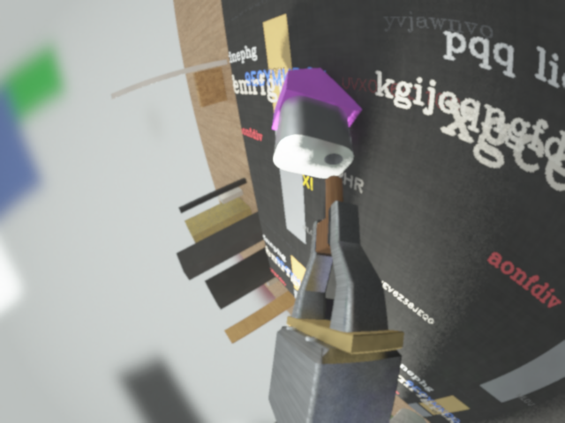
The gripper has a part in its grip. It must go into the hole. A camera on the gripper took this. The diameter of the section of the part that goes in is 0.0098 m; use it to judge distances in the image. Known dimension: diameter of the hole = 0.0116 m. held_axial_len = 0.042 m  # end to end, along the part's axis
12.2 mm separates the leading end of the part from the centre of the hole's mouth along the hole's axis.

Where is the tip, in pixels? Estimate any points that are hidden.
(333, 178)
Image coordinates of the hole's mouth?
(333, 159)
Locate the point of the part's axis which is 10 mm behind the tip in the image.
(334, 193)
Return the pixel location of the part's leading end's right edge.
(339, 177)
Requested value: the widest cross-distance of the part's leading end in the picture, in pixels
11 px
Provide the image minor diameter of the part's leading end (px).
6 px
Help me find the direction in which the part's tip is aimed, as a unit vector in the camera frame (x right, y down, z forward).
[0.07, -0.93, 0.35]
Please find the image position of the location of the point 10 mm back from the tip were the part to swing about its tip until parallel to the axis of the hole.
(334, 193)
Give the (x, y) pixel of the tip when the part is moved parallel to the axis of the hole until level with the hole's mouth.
(332, 161)
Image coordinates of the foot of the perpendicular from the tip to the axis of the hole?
(334, 176)
